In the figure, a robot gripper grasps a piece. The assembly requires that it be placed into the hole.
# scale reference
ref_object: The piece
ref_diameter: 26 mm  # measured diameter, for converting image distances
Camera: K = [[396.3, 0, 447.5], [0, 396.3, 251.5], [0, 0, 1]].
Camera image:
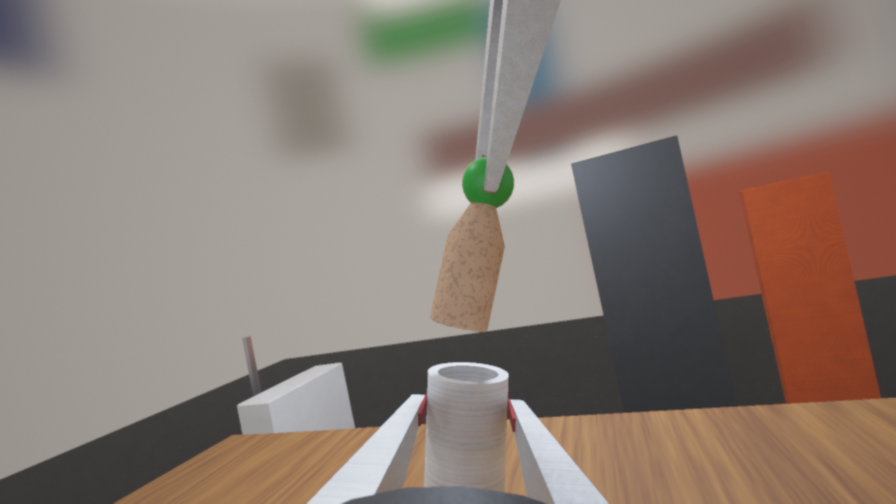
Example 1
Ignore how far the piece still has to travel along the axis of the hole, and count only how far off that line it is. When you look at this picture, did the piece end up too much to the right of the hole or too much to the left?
left

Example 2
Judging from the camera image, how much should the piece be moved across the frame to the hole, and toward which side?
4.8 mm toward the right

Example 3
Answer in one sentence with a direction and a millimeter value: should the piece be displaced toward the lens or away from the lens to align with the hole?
It should be displaced 3.6 mm toward the lens.

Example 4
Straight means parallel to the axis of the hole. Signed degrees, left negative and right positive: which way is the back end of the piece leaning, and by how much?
+10°

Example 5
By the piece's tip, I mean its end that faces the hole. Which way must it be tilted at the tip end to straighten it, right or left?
right

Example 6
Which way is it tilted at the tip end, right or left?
left
